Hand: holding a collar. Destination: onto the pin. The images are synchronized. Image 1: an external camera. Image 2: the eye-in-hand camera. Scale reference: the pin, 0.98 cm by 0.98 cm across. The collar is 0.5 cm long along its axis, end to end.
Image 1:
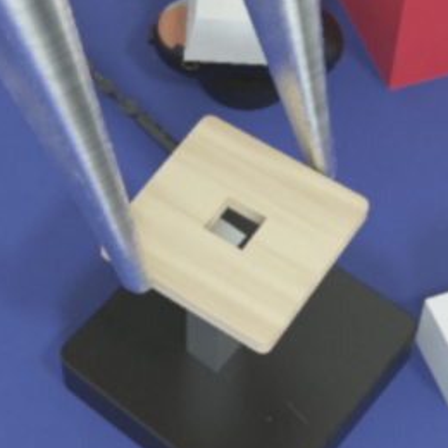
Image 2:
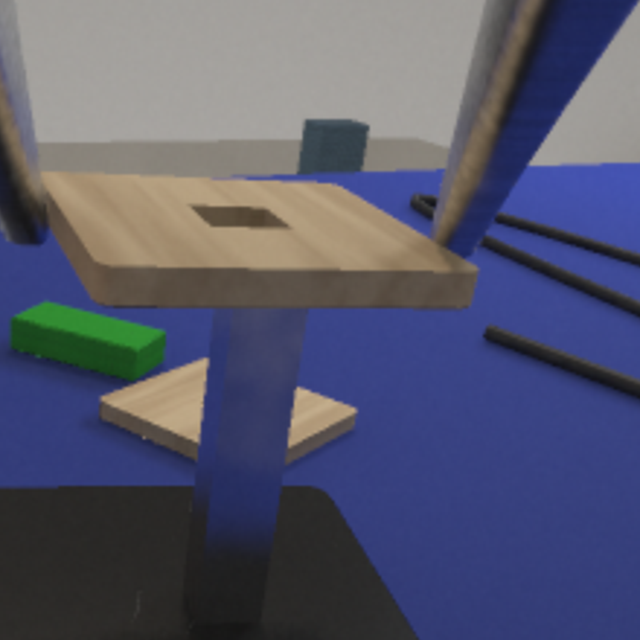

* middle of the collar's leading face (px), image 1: (234, 233)
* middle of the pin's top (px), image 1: (216, 238)
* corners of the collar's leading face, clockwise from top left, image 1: (207, 124), (369, 213), (265, 357), (97, 254)
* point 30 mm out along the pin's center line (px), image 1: (218, 162)
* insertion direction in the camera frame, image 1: [0.05, 0.64, 0.77]
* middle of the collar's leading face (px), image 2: (235, 252)
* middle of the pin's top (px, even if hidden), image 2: (265, 261)
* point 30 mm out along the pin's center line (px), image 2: (299, 7)
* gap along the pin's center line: 0.4 mm
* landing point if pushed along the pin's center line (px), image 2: (234, 254)
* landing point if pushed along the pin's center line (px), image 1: (234, 234)

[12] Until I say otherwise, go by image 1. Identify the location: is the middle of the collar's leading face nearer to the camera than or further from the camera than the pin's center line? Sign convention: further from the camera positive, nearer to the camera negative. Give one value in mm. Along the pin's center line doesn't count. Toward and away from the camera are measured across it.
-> 1.3

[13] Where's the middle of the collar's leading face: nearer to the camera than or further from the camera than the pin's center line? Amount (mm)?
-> 1.3 mm further

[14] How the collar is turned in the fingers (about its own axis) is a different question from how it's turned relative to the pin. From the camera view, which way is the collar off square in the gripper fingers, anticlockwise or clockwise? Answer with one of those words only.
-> anticlockwise

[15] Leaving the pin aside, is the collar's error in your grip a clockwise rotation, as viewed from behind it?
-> No

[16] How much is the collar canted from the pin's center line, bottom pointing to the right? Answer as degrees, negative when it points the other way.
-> 0

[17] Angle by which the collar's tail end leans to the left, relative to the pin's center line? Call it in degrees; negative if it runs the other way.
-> 0

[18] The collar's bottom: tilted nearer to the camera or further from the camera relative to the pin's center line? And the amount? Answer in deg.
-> 0 deg
